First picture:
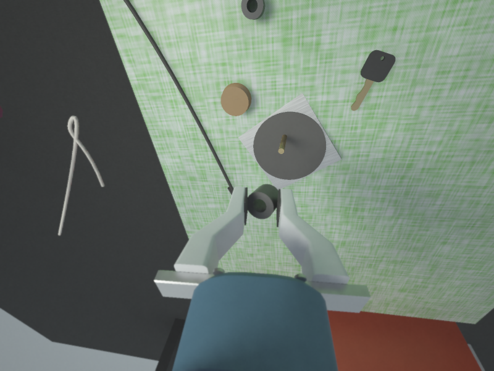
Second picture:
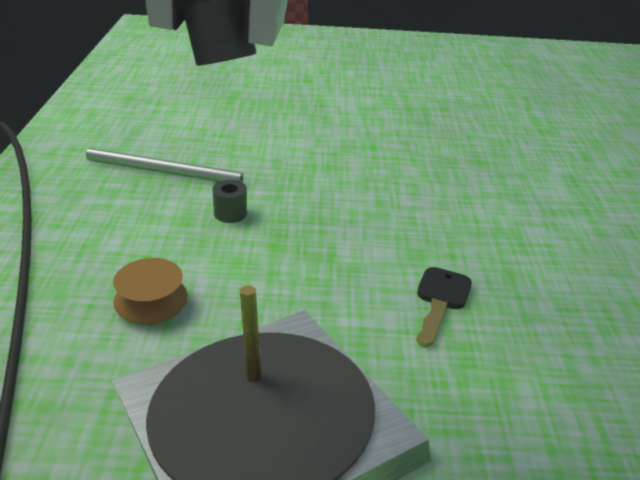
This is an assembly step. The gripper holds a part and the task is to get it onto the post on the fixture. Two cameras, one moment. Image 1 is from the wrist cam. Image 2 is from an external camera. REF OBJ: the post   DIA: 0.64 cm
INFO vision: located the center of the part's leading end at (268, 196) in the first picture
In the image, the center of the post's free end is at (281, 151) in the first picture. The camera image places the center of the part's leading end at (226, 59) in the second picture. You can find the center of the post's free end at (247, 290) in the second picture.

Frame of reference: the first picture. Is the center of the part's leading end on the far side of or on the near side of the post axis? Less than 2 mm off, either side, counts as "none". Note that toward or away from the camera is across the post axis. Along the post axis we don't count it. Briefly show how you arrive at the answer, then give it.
The first picture: leading end at (268, 196), post at (281, 151)
The second picture: leading end at (226, 59), post at (247, 290)
Let g be the gap along the axis, d the offset away from the first picture's camera, and s the offset to the right in the first picture
s ≈ -1.8 mm
In the first picture it looks 34.9 mm out along the axis: 0.39 g + 0.92 d + 0.01 s = 34.9
In the second picture it looks 74.9 mm out along the axis: 0.81 g - 0.54 d - 0.22 s = 74.9
Solving: g = 91.4 mm, d = -0.8 mm
Answer: none
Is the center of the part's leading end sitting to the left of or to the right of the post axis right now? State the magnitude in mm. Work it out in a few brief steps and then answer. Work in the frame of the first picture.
Leading end at (268, 196), post at (281, 151)
Gap along the axis ≈ 90.9 mm
Pushed straight on, it lands at (279, 150)
Its miss has a component of 1.7 px left
Scale that way ≈ 0.92 px/mm
Offset = 1.7 / 0.92 = 1.8 mm
Answer: 1.8 mm left
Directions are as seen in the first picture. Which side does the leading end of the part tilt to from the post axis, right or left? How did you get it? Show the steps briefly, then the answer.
Leading end at (268, 196)
10 mm back along its center line: (263, 201)
If it were straight, that would be at (266, 204)
The difference has a component of 3.3 px left
At about 1.41 px/mm, that's 3.3 / 1.41 = 2.3 mm
Its rear end leans asin(2.3 / 10) = 13° that way, so its leading end points right
Answer: Right
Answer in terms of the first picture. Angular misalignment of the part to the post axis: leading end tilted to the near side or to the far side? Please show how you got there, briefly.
Leading end at (268, 196)
10 mm back along its center line: (263, 201)
If it were straight, that would be at (266, 204)
The difference has a component of 1.8 px to the near side
At about 1.12 px/mm, that's 1.8 / 1.12 = 1.6 mm
Its rear end leans asin(1.6 / 10) = 9° that way, so its leading end points to the far side
Answer: Far side
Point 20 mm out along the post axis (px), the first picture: (279, 158)
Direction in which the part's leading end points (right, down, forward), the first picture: [0.41, -0.31, 0.86]
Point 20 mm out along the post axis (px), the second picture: (244, 247)
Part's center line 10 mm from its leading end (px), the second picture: (219, 28)
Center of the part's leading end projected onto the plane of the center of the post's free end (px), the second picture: (244, 288)
